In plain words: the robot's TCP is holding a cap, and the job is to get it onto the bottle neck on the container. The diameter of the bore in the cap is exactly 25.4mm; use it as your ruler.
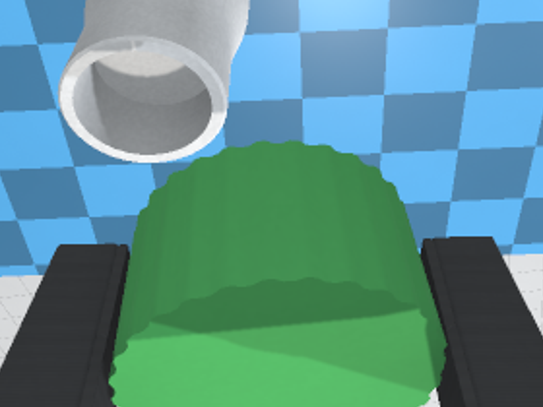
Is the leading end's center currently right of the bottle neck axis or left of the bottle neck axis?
Right
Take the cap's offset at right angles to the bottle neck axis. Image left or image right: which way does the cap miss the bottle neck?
Image right
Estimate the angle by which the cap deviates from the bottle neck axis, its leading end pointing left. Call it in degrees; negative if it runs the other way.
2.9
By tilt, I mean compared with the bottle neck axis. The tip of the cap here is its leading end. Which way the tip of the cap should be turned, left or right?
It should be turned to the right.
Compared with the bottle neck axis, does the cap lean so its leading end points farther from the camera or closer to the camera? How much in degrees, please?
Farther, 0.8°
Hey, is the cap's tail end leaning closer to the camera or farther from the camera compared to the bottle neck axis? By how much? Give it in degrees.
Closer, 0.8°
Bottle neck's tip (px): (142, 105)
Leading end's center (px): (272, 238)
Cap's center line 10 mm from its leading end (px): (278, 333)
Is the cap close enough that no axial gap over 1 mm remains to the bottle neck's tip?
No
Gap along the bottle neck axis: 20.9 mm
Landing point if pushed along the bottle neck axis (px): (271, 104)
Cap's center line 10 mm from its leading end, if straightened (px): (273, 334)
